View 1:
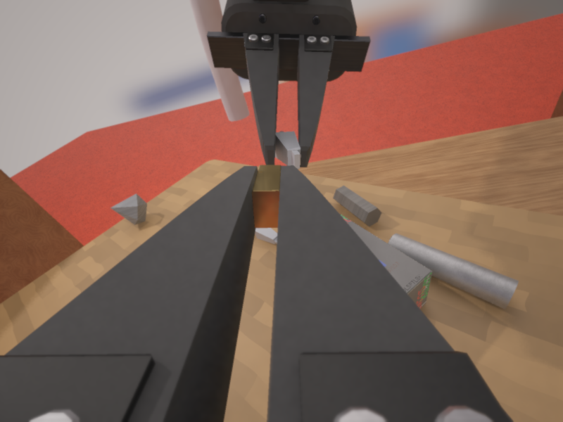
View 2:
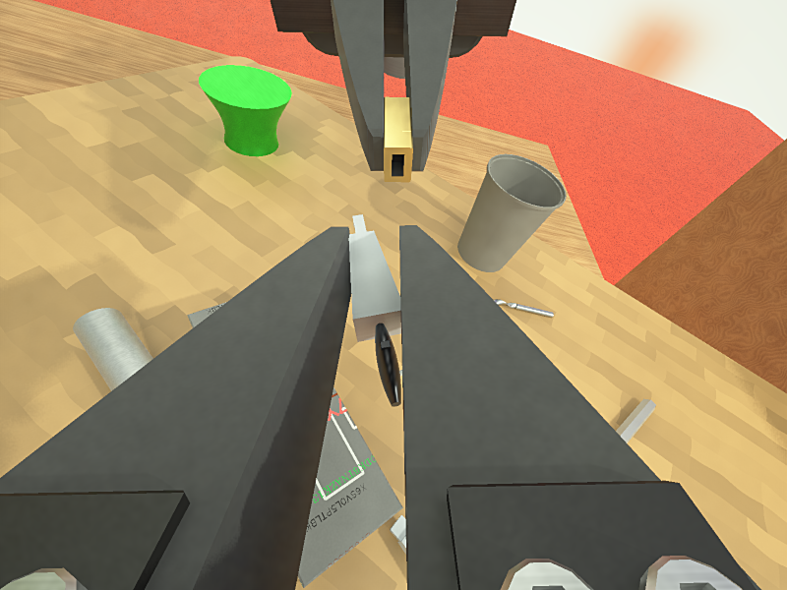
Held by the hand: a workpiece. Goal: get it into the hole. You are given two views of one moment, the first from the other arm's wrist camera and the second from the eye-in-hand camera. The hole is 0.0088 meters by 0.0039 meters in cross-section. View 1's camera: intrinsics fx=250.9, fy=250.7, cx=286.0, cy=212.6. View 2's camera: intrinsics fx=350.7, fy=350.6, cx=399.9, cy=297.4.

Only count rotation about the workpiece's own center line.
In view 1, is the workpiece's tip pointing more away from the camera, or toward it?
toward
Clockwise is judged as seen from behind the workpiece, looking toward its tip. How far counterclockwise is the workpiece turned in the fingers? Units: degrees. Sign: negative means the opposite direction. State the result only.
-2
